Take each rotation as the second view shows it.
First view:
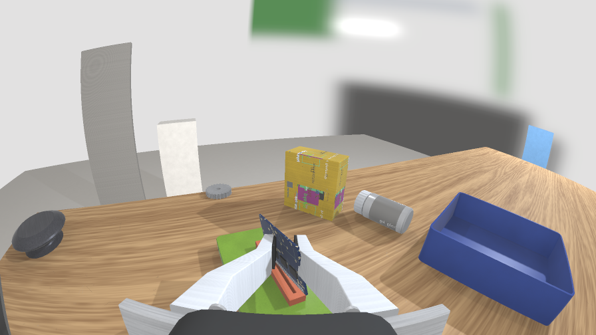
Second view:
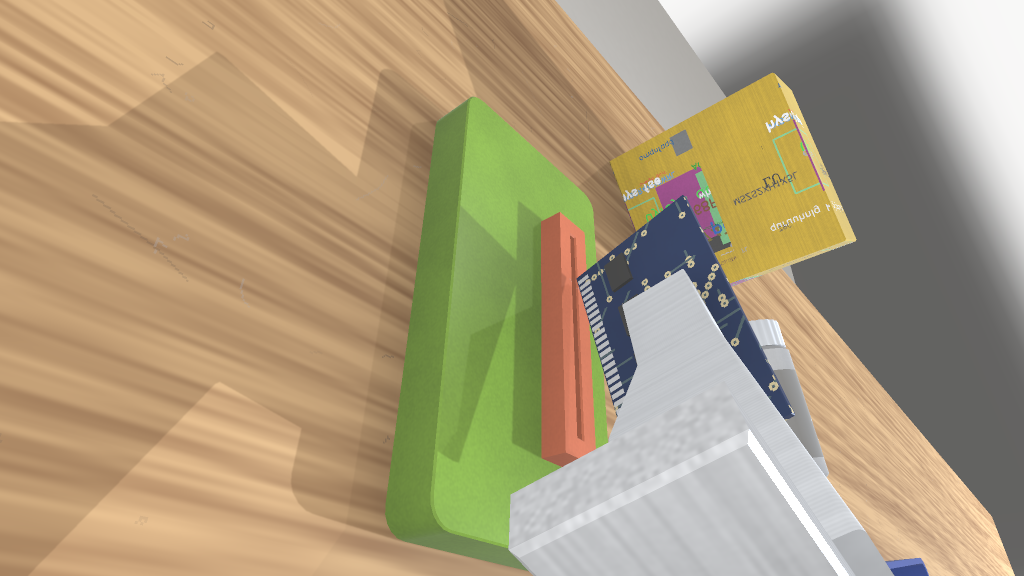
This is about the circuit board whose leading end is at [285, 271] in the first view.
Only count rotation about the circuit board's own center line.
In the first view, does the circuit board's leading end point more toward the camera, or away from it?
Away
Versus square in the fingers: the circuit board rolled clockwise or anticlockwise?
Anticlockwise
